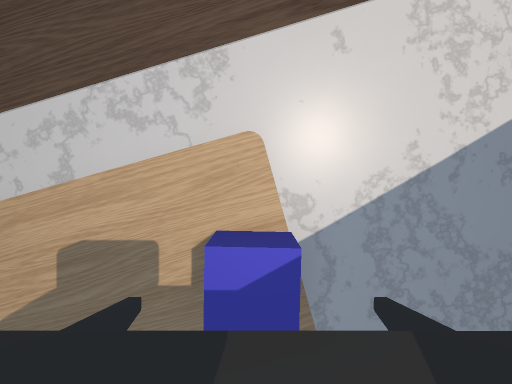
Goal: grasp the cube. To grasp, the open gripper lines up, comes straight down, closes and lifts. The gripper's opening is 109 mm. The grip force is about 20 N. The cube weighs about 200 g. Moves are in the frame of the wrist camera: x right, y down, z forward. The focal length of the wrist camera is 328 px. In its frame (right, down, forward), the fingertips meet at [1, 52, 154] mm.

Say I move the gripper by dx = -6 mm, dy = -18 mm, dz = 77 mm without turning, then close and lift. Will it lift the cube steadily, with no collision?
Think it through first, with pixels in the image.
Open fingertips: [170, 240] and [325, 241]
Their height above the table: 35 mm
Way in: clear.
The fingers overlap it by 26 mm from their tips.
Width at the pads: 60 mm
Once gripped, the pads press on it head-on.
Weight: about 200 g
Center of mass: [252, 280], 30 mm horizontally from the middle of where it's gripped
The pads can hold that.
Answer: Yes

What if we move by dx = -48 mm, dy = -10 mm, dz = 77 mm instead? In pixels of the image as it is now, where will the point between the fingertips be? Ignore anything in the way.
[189, 252]

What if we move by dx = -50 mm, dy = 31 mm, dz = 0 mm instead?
[150, 369]

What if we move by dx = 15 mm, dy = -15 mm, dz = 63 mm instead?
[280, 248]

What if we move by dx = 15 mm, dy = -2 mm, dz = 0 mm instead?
[288, 298]

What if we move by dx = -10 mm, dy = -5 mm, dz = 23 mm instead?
[238, 278]

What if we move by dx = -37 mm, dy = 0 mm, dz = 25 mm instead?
[189, 287]

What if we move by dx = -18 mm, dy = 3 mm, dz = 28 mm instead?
[225, 291]
